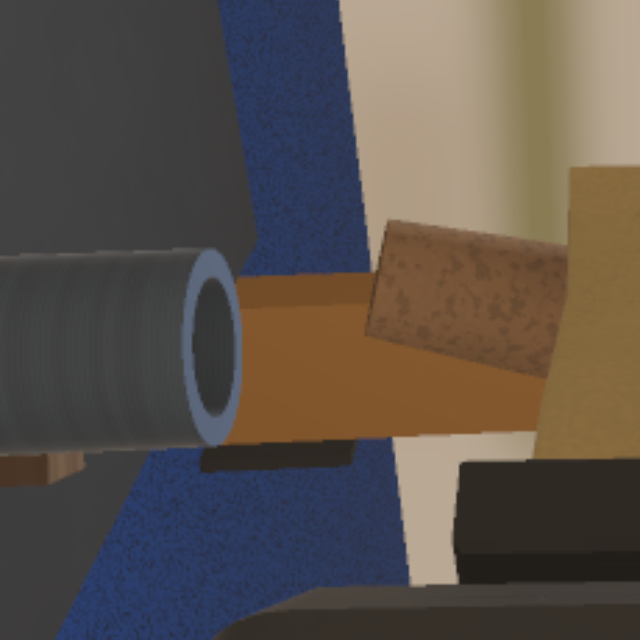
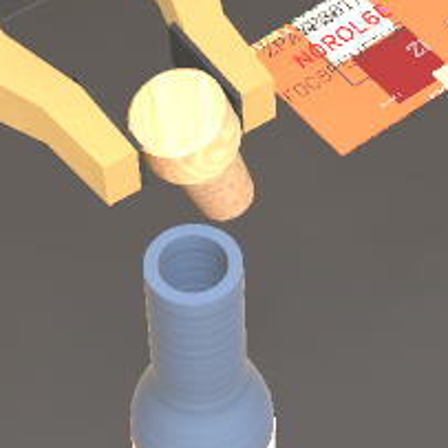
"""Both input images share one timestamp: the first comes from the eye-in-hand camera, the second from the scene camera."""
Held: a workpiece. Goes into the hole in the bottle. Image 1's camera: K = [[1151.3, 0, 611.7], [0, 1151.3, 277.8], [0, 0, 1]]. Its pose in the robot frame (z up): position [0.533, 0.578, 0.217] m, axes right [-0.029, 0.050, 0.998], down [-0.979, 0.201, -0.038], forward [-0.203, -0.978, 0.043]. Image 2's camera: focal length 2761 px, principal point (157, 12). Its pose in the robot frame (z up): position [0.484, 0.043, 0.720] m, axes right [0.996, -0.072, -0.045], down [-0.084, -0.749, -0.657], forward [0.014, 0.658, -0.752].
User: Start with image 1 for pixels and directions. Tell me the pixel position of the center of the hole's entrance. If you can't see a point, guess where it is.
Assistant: (215, 346)

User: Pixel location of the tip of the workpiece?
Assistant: (376, 277)

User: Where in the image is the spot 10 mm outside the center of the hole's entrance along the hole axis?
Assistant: (296, 343)

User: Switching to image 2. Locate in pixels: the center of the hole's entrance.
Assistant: (193, 263)

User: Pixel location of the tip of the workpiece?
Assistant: (225, 193)

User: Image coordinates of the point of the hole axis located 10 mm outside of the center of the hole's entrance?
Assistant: (191, 239)

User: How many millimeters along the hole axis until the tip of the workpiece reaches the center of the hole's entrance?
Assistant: 21.1 mm

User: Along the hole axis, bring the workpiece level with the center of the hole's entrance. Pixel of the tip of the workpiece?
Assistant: (227, 246)

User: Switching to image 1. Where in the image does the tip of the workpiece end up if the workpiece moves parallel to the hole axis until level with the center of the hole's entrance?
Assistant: (196, 284)

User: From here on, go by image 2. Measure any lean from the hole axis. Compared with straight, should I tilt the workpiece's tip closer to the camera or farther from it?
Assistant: Closer to the camera.

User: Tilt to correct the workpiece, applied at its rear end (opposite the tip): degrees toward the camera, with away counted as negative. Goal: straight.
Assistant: -9°

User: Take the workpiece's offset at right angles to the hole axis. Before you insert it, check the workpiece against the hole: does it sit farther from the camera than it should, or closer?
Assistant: Farther
